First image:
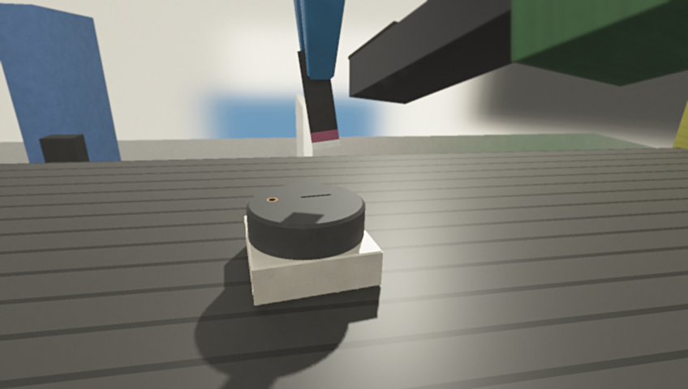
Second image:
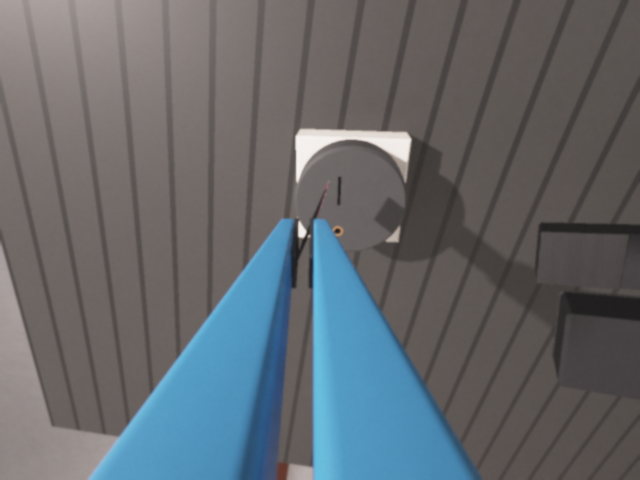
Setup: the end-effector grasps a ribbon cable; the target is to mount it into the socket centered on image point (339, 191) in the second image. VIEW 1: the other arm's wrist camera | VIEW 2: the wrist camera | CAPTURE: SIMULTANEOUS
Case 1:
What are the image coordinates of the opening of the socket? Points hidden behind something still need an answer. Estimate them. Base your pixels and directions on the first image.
[316, 195]

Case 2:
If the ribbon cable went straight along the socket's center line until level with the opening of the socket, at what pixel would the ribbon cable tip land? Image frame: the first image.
[326, 190]

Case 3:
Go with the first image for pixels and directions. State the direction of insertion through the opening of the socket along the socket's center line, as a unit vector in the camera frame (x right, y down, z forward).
[-0.02, 0.94, 0.35]

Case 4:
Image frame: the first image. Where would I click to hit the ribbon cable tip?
[326, 147]

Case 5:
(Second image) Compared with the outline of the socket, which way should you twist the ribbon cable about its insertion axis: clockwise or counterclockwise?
Twist it counterclockwise.

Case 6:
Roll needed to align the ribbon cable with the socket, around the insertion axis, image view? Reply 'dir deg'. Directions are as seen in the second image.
ccw 15

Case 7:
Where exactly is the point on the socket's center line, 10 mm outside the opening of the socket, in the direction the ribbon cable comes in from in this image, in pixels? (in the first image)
[315, 180]

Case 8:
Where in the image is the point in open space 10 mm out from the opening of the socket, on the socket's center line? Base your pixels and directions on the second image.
[339, 197]

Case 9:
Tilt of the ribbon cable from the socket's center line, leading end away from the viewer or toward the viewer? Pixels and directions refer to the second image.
toward

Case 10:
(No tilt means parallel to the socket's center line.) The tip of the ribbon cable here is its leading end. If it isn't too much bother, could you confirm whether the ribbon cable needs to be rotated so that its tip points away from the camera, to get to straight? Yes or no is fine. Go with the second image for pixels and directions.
Yes

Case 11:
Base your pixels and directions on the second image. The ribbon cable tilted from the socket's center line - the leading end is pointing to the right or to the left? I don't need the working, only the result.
right

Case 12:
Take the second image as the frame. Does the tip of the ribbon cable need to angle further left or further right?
Further left

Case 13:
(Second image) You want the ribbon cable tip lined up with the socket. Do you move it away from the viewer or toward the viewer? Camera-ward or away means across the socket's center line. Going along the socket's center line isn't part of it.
away

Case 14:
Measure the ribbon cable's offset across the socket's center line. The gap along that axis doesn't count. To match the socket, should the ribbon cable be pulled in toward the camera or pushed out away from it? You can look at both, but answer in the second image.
Pushed out

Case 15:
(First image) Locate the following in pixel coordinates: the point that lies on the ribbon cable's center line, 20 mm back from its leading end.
[321, 114]

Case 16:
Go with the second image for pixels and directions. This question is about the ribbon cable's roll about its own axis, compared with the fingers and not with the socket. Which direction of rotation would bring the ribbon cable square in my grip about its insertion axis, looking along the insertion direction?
Counterclockwise

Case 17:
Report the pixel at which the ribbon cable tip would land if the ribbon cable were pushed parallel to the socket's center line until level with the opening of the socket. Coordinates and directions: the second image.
[327, 177]

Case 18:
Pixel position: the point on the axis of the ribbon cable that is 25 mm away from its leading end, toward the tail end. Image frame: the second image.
[314, 217]

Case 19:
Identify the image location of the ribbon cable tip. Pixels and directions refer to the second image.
[324, 194]
